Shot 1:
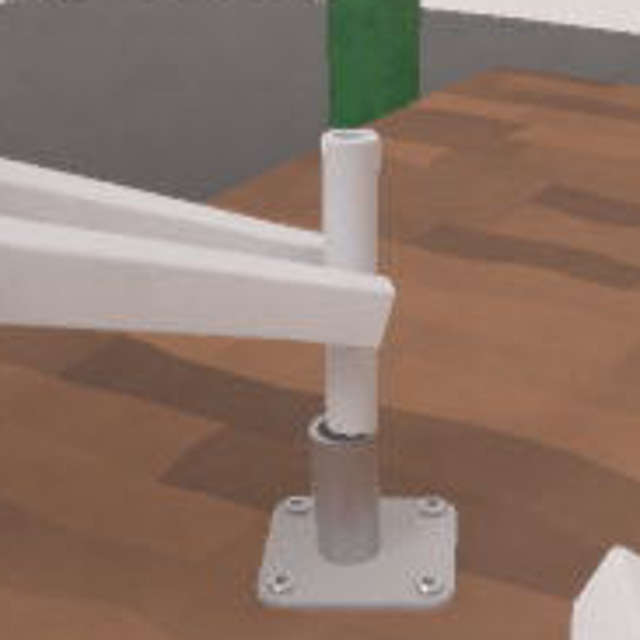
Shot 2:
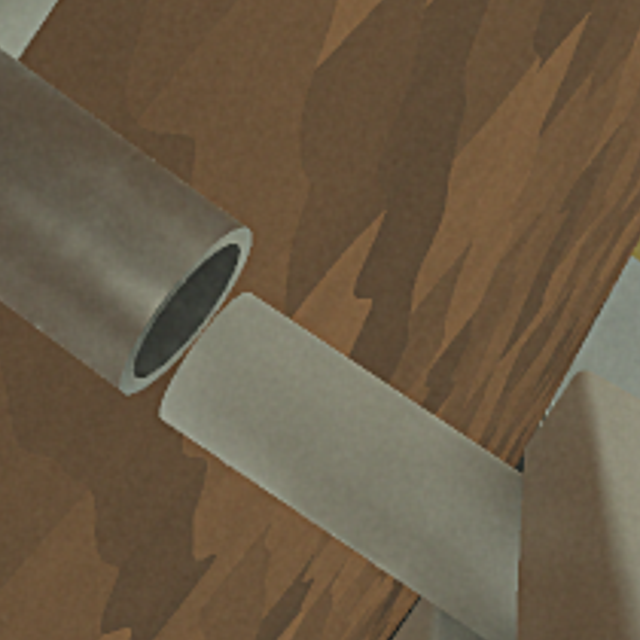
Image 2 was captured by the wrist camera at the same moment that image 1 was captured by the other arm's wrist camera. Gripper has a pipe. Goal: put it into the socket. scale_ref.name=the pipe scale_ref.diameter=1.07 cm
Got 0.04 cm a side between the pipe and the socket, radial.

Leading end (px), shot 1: [352, 422]
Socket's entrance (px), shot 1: [343, 427]
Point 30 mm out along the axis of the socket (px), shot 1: [338, 296]
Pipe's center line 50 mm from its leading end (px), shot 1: [350, 190]
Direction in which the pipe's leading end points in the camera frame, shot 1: [-0.06, 0.87, 0.49]
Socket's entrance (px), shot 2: [187, 311]
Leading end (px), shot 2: [206, 355]
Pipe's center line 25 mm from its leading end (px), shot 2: [503, 555]
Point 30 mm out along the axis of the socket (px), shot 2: [540, 570]
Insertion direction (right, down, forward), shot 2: [-0.81, -0.58, 0.11]
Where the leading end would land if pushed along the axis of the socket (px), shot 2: [179, 335]
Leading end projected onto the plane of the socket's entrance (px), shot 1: [352, 433]
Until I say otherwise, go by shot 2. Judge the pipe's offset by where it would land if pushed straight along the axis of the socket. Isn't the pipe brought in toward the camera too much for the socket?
No
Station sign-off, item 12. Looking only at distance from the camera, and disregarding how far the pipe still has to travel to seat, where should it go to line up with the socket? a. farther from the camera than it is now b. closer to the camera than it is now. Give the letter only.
b
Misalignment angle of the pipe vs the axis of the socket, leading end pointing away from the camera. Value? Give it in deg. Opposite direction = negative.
0
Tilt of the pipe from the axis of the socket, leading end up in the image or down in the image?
Down
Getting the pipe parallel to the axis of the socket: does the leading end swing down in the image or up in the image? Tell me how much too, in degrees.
Up, 2°
